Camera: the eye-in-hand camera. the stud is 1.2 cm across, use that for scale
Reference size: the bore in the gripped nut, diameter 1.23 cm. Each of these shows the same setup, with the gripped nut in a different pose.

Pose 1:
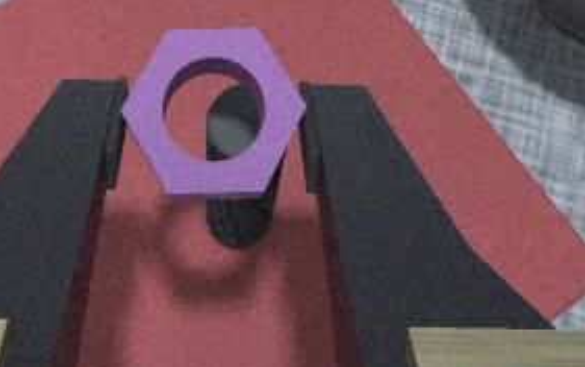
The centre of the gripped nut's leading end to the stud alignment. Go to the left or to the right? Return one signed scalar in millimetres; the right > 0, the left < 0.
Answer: 4.8
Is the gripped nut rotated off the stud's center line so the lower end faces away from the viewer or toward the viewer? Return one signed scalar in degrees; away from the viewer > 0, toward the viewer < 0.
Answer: 12.3
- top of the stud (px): (248, 121)
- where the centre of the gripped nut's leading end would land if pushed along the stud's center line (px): (211, 145)

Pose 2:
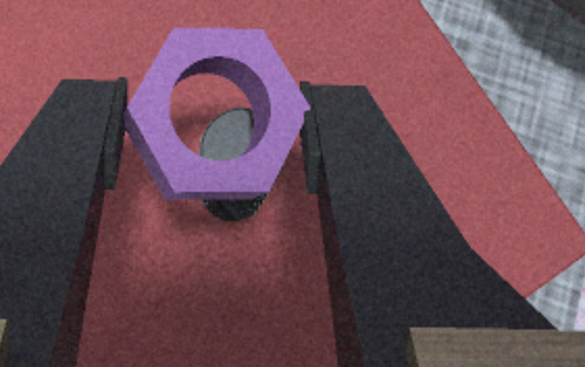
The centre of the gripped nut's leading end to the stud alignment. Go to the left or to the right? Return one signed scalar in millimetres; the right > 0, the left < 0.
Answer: 4.9
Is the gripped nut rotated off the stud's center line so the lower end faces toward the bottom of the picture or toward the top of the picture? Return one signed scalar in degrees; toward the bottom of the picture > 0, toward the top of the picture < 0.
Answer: -0.7
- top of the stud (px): (242, 150)
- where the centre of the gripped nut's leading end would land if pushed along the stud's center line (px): (206, 132)

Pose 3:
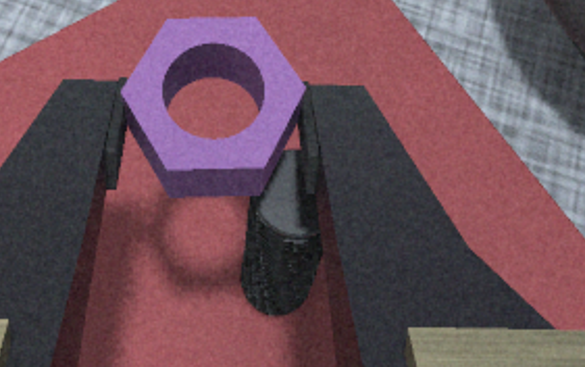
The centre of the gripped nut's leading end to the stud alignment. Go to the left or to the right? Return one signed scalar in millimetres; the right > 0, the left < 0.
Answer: 11.8
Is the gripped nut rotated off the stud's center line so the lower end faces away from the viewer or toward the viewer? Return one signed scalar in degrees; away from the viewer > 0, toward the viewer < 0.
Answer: 0.0
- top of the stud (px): (296, 191)
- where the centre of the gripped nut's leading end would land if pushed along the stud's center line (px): (212, 139)

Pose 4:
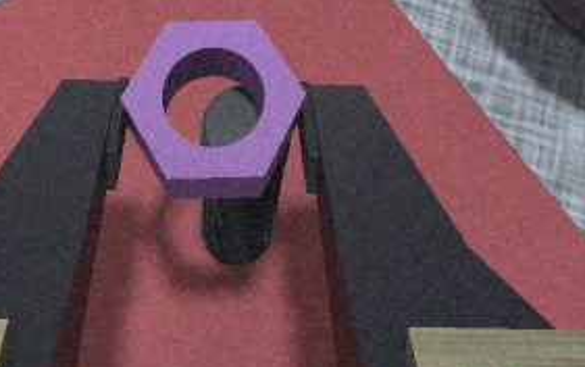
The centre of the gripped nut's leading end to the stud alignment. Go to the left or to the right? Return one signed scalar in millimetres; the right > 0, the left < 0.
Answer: 4.4
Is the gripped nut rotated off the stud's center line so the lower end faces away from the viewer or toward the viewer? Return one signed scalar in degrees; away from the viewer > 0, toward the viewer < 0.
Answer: 4.9
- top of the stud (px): (246, 125)
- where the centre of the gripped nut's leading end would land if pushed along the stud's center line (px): (212, 125)

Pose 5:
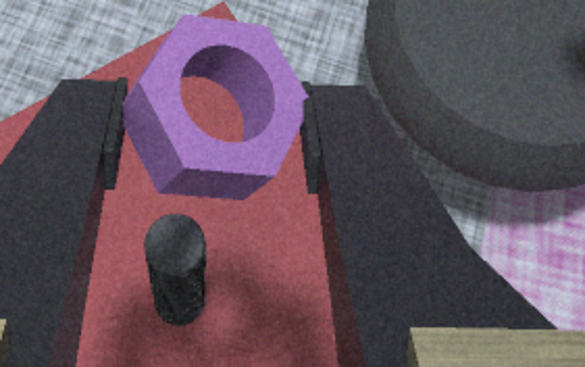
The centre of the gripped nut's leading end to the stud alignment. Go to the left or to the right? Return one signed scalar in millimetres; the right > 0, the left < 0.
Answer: -4.9
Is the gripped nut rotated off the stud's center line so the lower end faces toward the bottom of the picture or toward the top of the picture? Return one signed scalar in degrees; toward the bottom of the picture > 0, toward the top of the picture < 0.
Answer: -0.9
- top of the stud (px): (175, 243)
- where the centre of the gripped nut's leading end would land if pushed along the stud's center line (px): (200, 268)

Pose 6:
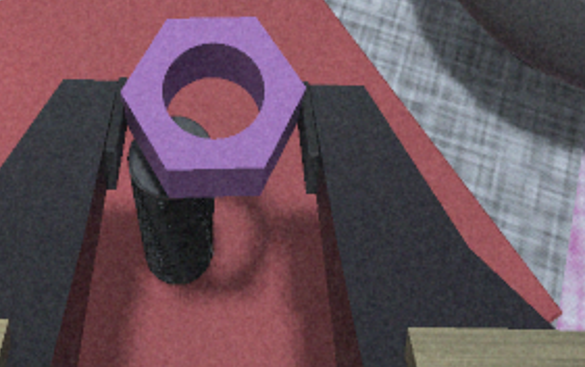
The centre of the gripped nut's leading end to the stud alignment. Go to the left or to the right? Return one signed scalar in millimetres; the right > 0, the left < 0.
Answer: -5.4
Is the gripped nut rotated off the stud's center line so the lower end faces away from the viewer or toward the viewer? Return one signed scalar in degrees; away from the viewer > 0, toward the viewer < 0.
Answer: 0.0
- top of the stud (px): (171, 155)
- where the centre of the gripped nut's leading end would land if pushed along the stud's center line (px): (212, 143)

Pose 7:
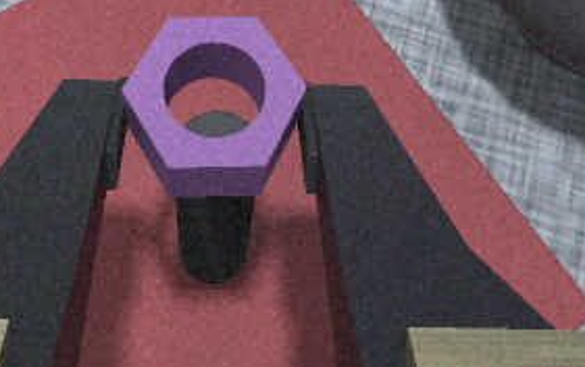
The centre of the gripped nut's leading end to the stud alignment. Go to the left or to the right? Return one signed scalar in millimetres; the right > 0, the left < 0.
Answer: 0.9
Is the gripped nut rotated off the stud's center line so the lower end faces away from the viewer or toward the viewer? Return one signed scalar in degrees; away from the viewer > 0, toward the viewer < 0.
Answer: -0.6
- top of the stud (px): (217, 151)
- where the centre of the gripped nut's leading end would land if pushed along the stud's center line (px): (211, 140)

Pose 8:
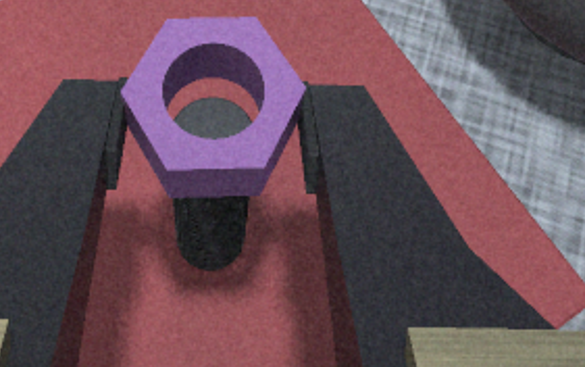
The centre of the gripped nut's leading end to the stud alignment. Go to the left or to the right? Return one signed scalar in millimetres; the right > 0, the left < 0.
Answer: 0.0
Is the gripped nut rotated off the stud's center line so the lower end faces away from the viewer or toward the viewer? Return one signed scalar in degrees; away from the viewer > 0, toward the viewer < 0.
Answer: 0.0
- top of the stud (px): (212, 136)
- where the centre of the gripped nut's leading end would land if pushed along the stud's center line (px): (212, 136)
